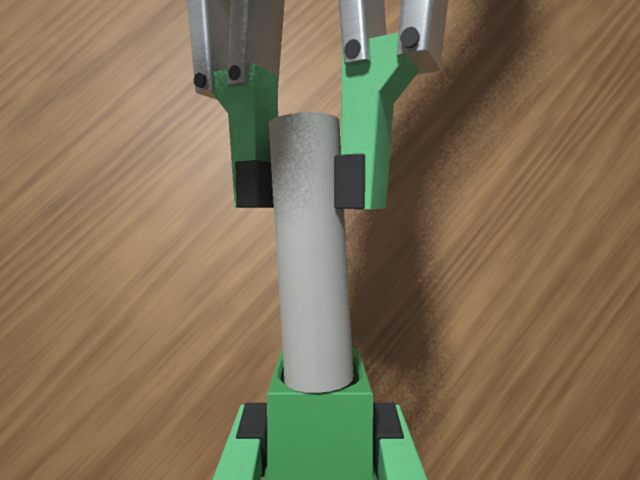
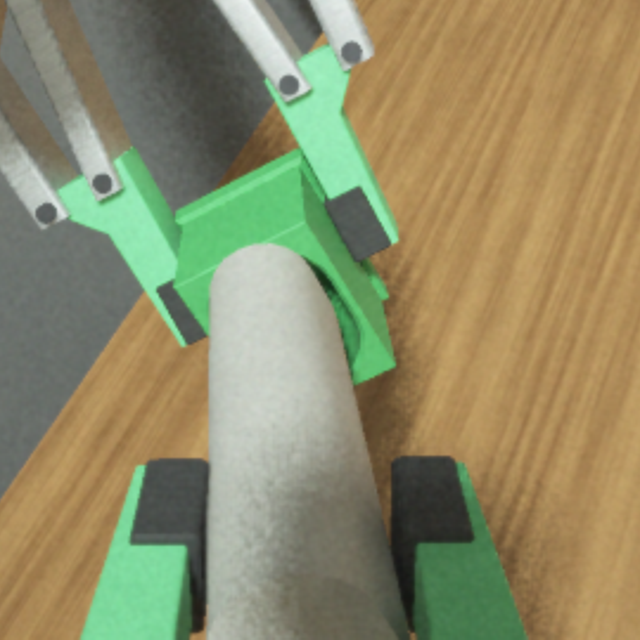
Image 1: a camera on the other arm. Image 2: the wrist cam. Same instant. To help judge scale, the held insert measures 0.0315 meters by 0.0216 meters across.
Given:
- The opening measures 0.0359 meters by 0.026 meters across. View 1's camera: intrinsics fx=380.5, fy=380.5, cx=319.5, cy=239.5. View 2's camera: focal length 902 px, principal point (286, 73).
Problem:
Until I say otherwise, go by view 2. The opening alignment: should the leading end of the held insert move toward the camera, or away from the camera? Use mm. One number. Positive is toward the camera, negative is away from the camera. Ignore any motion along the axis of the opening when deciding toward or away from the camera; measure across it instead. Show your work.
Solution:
View 2: tip at (274, 309), opening at (287, 328)
View 1: tip at (319, 371), opening at (319, 367)
Let g be the gap along the axis, d the offset away from view 2's camera, and s the offset to the right in view 2
s ≈ -2.5 mm
In view 2 it looks -3.9 mm out along the axis: 0.58 g + 0.81 d + 0.01 s = -3.9
In view 1 it looks -1.3 mm out along the axis: 0.94 g + 0.31 d + 0.16 s = -1.3
Solving: g = 0.8 mm, d = -5.4 mm
So: -5.4
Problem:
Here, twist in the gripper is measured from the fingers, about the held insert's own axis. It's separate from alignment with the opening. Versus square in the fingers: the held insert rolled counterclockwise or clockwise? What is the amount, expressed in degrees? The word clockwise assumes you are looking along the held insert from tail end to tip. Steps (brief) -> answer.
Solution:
Across its tip, its midline runs from (227, 332) to (321, 286)
Square in the fingers, that would run from (221, 312) to (326, 306)
So it's rolled about 26° counterclockwise
So: 26° counterclockwise
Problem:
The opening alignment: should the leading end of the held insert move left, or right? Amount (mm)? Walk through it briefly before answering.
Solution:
Tip at (274, 309), opening at (287, 328)
Gap along the axis ≈ 0.8 mm
Pushed straight in, it lands at (274, 307)
Its miss has a component of 12.2 px left
Scale that way ≈ 4.84 px/mm
Offset = 12.2 / 4.84 = 2.5 mm
So: 2.5 mm right
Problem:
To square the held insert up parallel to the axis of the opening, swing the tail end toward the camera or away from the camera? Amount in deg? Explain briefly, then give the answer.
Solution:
If it were straight, the held insert would be seen about 34° from end-on
It's seen about 33° from end-on
Its tail end leans 34 - 33 = 1° toward the camera, so its tip points away from the camera
So: 1° away
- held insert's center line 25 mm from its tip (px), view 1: (314, 295)
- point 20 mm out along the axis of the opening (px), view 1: (319, 309)
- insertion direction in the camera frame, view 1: [0.00, 1.00, 0.04]
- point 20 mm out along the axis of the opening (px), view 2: (290, 392)
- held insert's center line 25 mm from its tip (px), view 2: (283, 387)
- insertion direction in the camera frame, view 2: [-0.03, -0.33, 0.94]
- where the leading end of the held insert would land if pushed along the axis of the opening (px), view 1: (319, 373)
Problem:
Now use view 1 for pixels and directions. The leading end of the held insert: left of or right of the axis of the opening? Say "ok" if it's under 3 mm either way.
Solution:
ok
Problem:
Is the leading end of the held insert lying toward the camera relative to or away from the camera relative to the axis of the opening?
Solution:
toward
